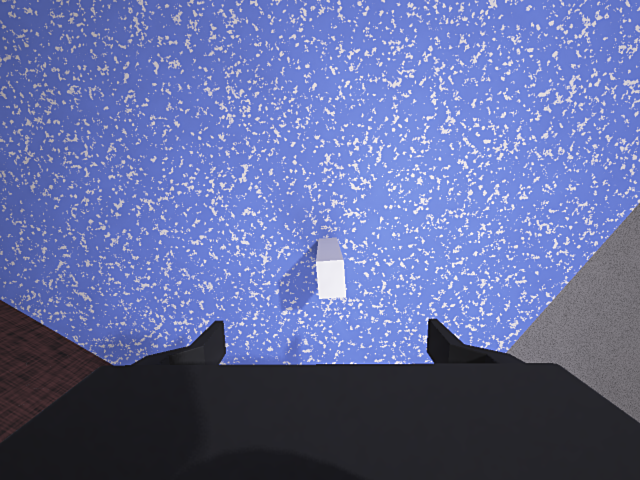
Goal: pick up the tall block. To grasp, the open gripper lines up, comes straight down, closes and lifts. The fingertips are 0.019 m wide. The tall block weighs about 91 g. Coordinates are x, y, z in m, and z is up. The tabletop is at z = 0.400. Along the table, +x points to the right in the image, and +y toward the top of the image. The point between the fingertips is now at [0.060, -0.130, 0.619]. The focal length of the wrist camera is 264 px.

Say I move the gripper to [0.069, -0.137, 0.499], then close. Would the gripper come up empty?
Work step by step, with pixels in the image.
Open fingertips: [279, 278] and [387, 277]
Their height above the table: 0.099 m
Way in: clear.
The fingers overlap it by 0.023 m from their tips.
Width at the pads: 0.024 m
Once gripped, the pads press on it head-on.
Weight: about 91 g
Center of mass: [329, 262], 0.006 m horizontally from the middle of where it's gripped
The pads can hold that.
Answer: No
